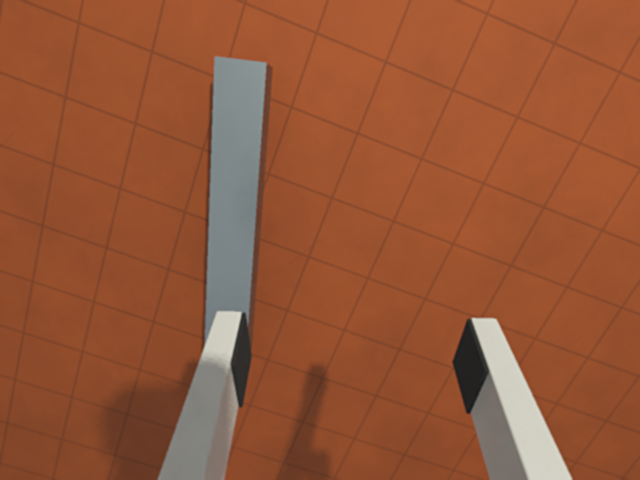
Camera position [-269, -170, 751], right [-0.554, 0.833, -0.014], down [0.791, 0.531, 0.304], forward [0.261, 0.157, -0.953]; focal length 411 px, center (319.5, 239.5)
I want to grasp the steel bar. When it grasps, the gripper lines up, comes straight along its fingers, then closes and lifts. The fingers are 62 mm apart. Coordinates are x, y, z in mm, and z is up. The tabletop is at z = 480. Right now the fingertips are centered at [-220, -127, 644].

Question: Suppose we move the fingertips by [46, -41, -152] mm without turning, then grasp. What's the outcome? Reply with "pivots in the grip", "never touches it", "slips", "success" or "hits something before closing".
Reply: success

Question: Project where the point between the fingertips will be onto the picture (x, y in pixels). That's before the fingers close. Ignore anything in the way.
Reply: [249, 236]
